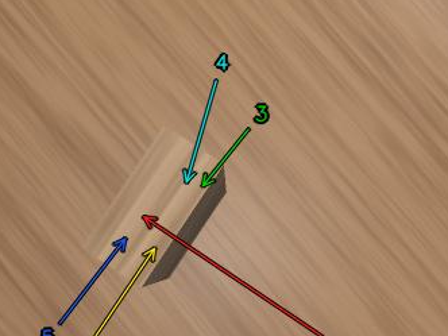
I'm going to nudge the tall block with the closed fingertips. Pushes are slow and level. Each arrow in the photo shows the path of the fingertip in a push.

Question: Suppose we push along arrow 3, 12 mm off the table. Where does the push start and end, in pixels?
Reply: From (248, 129) to (202, 185)

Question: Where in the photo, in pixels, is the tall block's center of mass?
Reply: (167, 215)

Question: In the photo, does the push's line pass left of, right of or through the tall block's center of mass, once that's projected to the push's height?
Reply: Through it

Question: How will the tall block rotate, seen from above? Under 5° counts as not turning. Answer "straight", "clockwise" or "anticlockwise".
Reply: straight
